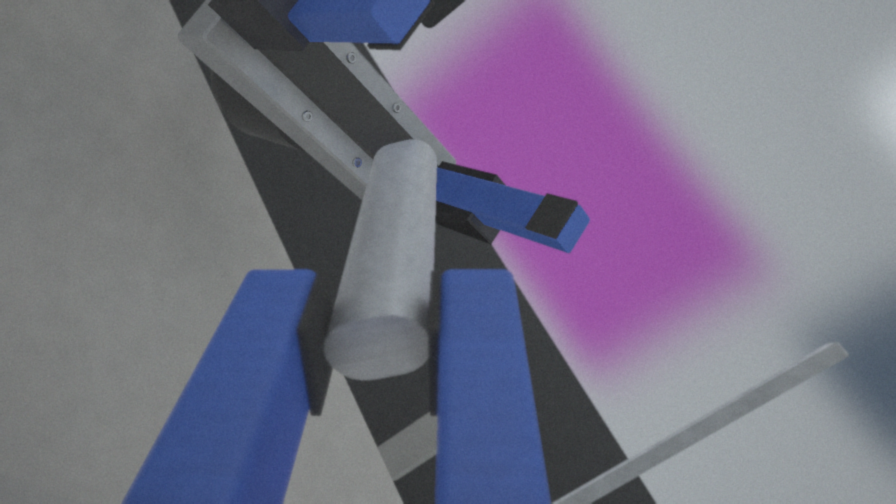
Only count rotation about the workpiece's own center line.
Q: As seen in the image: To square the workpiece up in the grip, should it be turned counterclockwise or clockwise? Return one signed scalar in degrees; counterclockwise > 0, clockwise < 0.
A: -14
